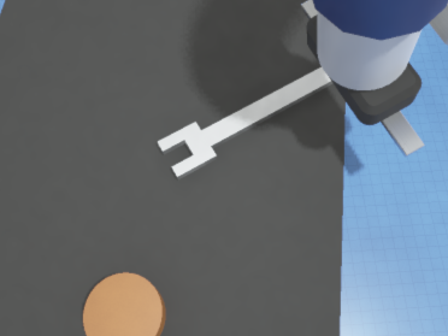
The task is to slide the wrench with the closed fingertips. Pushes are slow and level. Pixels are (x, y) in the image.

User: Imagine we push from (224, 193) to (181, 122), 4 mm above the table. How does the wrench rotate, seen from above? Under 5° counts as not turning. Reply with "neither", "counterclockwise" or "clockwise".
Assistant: clockwise
